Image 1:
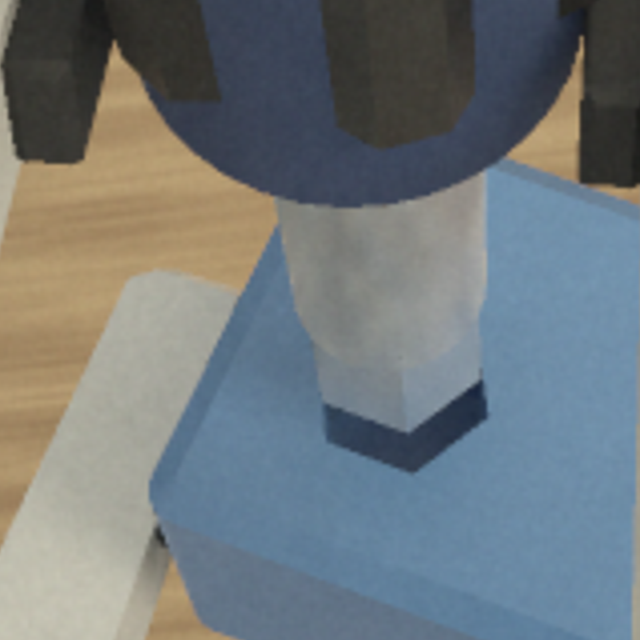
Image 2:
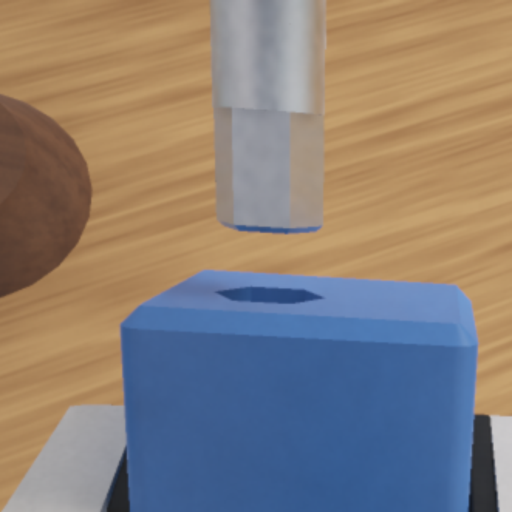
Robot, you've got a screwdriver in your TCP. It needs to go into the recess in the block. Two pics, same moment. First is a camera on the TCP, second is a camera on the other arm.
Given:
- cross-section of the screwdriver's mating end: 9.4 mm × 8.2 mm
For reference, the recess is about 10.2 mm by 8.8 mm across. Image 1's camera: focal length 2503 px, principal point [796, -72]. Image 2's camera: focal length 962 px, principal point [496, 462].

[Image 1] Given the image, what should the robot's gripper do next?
It's lined up and straight, so push it straight in.
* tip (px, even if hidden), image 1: [397, 351]
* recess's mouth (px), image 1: [402, 385]
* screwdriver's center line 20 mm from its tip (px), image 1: [381, 197]
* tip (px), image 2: [270, 229]
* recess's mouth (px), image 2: [270, 294]
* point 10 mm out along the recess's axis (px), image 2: [269, 182]
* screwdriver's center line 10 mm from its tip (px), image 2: [269, 111]
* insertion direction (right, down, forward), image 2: [-0.07, 0.95, 0.31]
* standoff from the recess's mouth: 6 mm
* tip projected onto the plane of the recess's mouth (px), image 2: [270, 295]
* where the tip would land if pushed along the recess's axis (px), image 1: [401, 390]
